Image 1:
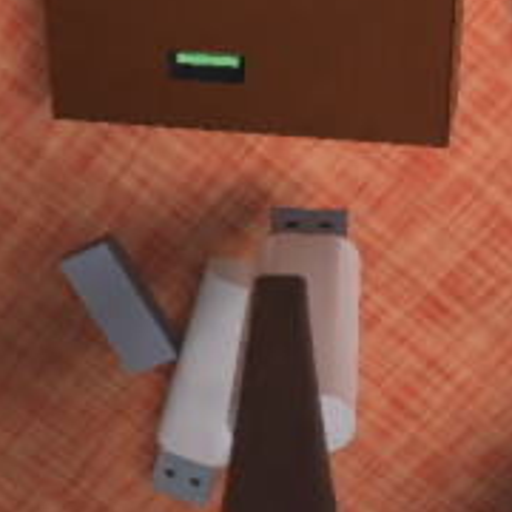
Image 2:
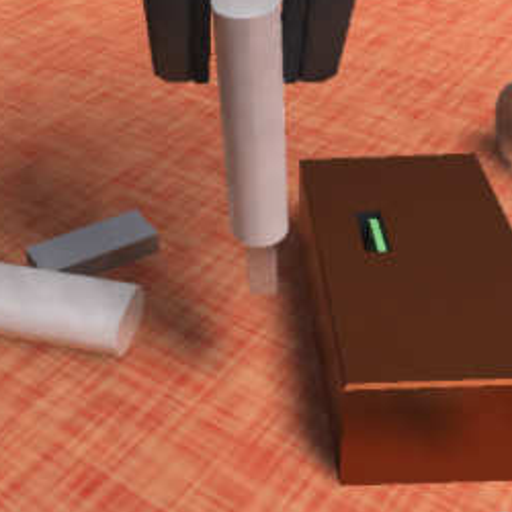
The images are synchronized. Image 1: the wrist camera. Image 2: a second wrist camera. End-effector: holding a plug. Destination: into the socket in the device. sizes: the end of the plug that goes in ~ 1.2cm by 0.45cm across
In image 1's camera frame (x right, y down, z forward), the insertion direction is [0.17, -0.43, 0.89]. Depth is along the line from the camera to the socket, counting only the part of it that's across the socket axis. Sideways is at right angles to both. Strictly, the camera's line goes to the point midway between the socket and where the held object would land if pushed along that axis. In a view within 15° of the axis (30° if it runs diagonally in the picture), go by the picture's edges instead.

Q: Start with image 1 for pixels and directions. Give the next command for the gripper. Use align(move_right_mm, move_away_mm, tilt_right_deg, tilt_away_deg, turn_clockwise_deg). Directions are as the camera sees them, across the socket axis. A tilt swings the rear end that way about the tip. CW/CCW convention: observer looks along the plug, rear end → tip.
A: align(-26.0, -10.9, -8, 1, 0)
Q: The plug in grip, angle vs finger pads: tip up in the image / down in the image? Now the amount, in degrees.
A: up, 5 deg
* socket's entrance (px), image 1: (205, 67)
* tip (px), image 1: (310, 220)
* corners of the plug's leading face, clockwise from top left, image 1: (272, 207), (349, 208), (348, 233), (272, 232)
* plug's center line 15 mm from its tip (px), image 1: (306, 268)
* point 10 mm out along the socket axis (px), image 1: (189, 88)
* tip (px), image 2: (261, 268)
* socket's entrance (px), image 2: (372, 231)
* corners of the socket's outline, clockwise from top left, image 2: (354, 212), (380, 211), (392, 251), (365, 252)
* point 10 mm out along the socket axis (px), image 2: (375, 185)
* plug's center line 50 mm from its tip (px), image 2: (244, 4)
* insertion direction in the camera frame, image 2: [0.05, 0.88, 0.48]
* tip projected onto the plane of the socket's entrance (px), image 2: (261, 299)
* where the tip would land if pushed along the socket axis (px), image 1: (318, 202)
